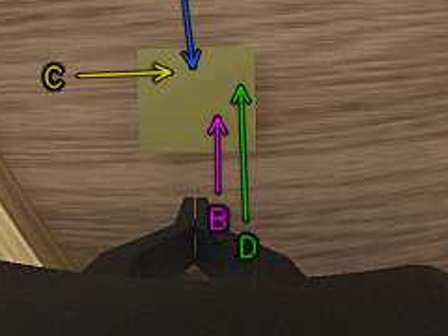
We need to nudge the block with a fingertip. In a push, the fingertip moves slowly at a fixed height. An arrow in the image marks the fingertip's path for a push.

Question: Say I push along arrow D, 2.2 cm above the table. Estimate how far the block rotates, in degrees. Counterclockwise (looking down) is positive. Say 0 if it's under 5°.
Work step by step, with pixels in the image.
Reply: The push goes from [245, 220] to [240, 87].
In the image, it goes mostly up.
The center of mass is at [196, 97].
The push's line passes right of the center of mass.
Pushing up, right of the center of mass, turns it counterclockwise.
Answer: 46
